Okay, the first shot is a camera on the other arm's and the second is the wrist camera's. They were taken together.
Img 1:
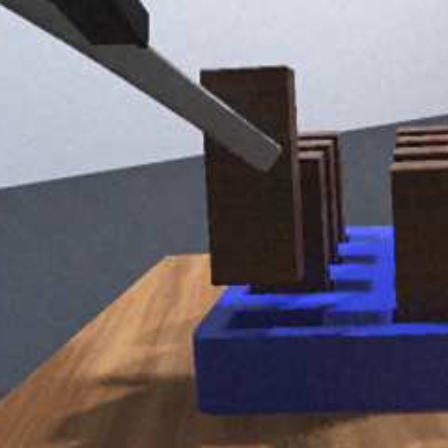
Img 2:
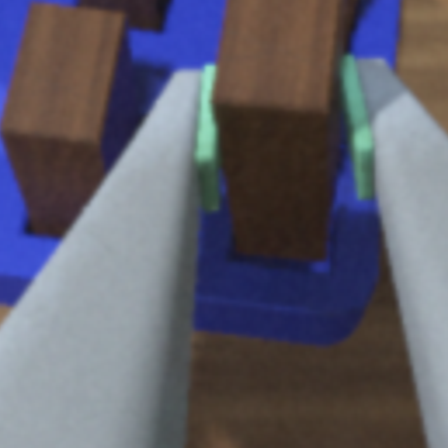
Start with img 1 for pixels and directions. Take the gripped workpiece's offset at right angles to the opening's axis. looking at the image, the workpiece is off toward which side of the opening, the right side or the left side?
the left side
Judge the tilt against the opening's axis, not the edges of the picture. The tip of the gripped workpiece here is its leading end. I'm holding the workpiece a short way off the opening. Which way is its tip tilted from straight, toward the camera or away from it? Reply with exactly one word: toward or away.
toward
